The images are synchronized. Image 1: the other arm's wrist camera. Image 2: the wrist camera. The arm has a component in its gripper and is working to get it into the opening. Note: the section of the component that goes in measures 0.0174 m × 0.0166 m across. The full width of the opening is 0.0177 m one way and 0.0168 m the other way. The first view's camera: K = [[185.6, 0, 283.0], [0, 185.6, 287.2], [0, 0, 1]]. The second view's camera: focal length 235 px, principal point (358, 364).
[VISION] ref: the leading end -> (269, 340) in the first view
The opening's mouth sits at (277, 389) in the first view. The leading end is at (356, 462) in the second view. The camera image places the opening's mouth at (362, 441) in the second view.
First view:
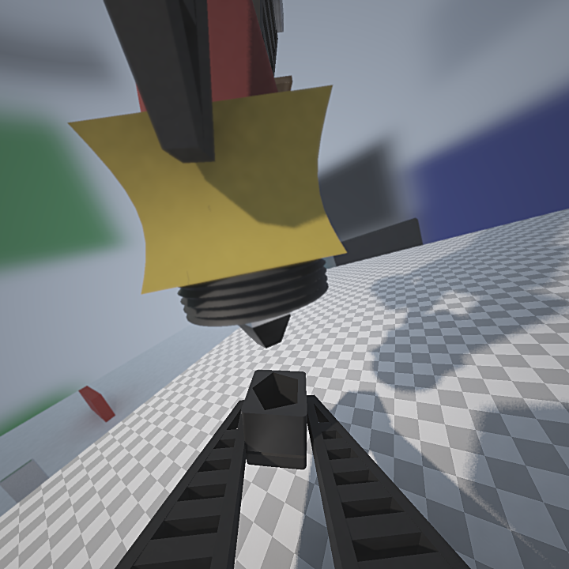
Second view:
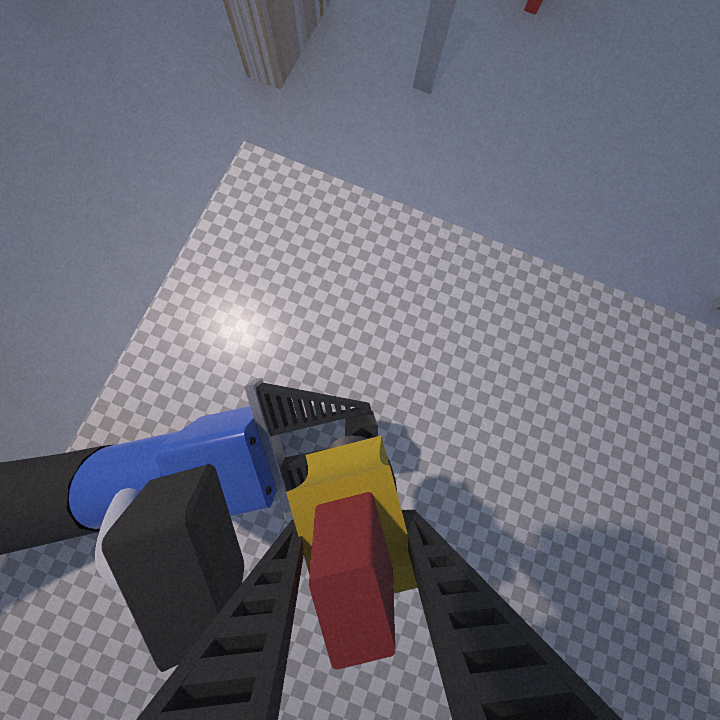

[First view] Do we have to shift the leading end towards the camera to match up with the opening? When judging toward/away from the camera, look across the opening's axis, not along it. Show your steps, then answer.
The first view: leading end at (269, 340), opening at (277, 389)
The second view: leading end at (356, 462), opening at (362, 441)
Let g be the gap along the axis, d the offset away from the first view's camera, and s the offset to the right in the first view
s ≈ -1.7 mm
In the first view it looks 13.5 mm out along the axis: 0.73 g + 0.68 d + 0.01 s = 13.5
In the second view it looks -4.7 mm across the axis (right is positive): 1.0 d + 0.08 s = -4.7
Solving: g = 22.8 mm, d = -4.6 mm
=> No
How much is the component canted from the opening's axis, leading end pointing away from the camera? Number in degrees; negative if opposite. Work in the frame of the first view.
2
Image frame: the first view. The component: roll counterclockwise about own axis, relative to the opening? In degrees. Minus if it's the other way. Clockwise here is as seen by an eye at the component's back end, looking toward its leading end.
12
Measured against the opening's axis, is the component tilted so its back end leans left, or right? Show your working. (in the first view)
Leading end at (269, 340)
50 mm back along its center line: (226, 156)
If it were straight, that would be at (260, 156)
The difference has a component of 33.3 px left
At about 4.24 px/mm, that's 33.3 / 4.24 = 7.9 mm
Its back end leans asin(7.9 / 50) = 9° that way, so its leading end points right
=> Left
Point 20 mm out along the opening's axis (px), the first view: (275, 340)
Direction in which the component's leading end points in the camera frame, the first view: [0.18, 0.94, 0.29]
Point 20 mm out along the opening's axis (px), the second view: (364, 460)
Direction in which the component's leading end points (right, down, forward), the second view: [0.00, -0.04, 1.00]
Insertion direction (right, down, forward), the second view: [-0.06, -0.19, 0.98]
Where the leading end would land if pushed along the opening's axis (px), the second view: (354, 440)
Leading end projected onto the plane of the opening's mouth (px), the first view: (272, 400)
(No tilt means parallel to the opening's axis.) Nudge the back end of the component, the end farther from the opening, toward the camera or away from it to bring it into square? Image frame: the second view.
Away from it
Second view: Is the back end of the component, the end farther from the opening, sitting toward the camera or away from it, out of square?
Toward the camera
